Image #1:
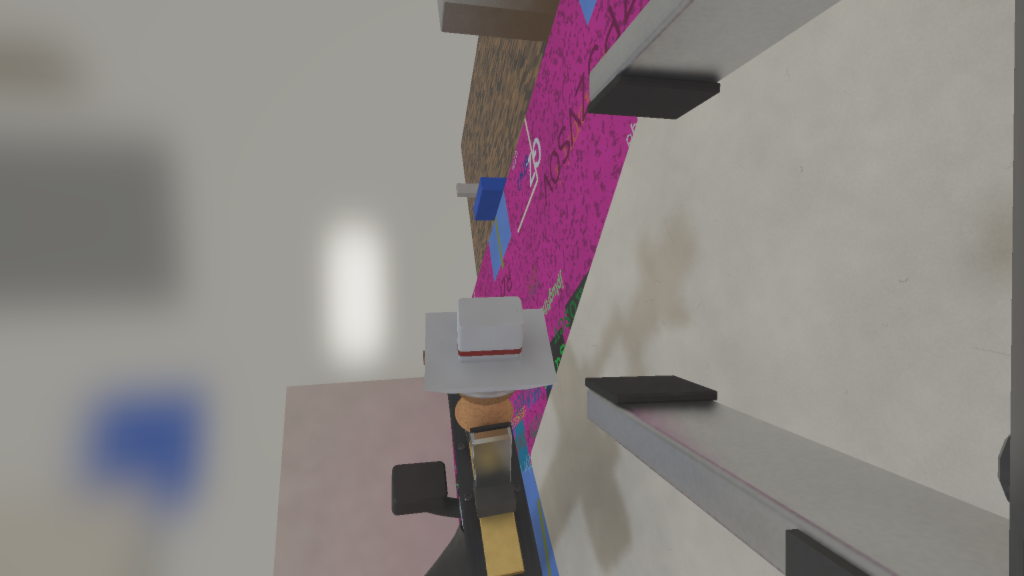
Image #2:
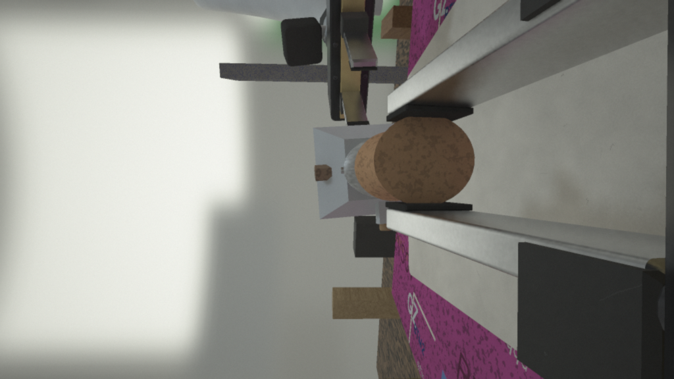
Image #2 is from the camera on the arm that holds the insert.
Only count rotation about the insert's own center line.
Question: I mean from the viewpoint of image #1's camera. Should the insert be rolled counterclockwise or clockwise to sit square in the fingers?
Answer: counterclockwise
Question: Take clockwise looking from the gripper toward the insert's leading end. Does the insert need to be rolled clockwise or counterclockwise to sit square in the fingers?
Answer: clockwise
